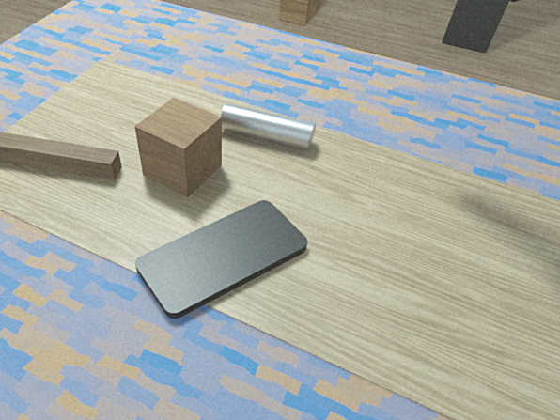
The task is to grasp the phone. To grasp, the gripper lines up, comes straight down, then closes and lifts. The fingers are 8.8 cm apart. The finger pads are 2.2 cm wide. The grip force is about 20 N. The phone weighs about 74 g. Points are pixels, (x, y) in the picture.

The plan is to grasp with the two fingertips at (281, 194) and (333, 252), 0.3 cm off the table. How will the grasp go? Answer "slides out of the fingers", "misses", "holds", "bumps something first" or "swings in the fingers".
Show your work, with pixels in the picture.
Way in: clear.
Between the pads: nothing. They close 0.4 cm to the side of it.
Answer: misses
